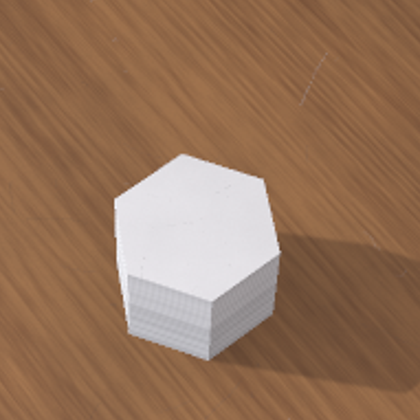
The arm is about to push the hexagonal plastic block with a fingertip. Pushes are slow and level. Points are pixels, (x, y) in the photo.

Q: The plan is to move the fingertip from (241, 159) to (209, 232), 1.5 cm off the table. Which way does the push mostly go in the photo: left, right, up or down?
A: down

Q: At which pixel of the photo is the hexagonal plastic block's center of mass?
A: (195, 257)

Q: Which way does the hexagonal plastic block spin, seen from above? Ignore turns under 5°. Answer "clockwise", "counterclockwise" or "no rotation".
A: no rotation
